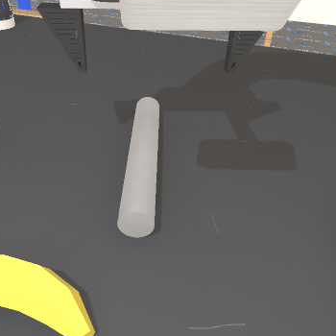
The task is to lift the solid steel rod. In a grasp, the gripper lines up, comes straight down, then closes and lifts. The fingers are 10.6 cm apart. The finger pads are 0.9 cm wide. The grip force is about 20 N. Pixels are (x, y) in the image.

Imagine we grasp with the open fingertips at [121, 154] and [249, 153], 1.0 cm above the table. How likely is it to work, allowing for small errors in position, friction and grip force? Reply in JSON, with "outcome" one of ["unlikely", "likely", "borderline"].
{"outcome": "likely"}
